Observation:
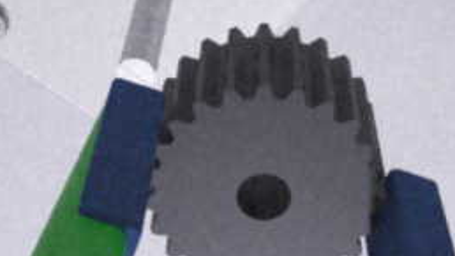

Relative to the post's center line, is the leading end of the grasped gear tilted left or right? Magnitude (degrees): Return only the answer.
Left, 1 degree

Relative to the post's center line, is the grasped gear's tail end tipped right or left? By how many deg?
Right, 1 degree

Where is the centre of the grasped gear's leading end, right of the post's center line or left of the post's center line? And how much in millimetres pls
Right, 18.0 mm

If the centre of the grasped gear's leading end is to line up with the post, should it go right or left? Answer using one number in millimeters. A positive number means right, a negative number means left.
-18.0

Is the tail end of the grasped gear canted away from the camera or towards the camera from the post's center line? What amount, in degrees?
Towards, 10 degrees

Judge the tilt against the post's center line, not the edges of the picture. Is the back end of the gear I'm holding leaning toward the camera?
Yes.
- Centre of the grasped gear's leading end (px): (263, 126)
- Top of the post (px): (135, 74)
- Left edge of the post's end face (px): (116, 71)
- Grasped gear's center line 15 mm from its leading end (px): (263, 184)
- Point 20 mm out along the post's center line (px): (113, 166)
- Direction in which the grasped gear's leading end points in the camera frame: [0.03, -0.55, 0.83]
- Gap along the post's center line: 10.0 mm
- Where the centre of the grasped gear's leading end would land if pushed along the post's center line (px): (267, 82)
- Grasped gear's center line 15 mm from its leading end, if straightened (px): (256, 201)
